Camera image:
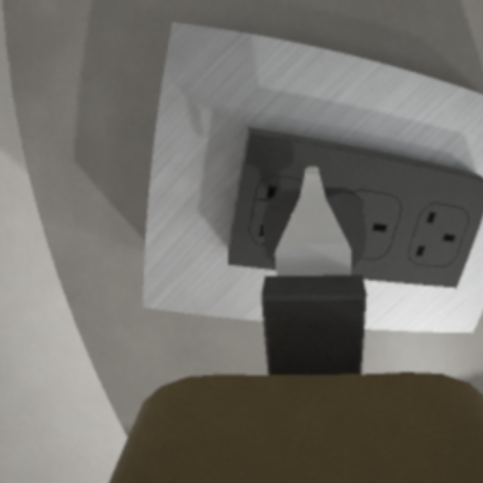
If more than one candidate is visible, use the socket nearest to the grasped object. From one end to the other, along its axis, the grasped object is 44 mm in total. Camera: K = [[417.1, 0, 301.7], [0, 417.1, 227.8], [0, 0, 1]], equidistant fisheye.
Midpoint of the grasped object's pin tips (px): (278, 223)
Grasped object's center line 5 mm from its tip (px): (283, 224)
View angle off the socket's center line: 22 degrees
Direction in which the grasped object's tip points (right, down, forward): [-0.58, -0.12, 0.81]
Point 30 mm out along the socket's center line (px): (292, 236)
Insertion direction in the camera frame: [-0.16, -0.39, 0.91]
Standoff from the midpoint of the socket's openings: 15 mm
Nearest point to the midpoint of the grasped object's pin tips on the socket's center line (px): (288, 224)
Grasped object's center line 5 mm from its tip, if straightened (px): (279, 227)
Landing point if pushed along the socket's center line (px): (275, 212)

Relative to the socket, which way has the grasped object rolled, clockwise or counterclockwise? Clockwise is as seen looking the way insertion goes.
Counterclockwise

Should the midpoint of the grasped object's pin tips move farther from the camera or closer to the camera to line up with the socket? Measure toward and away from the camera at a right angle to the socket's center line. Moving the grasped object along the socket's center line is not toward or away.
Farther

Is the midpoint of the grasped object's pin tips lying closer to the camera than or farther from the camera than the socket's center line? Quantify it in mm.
Closer, 2 mm
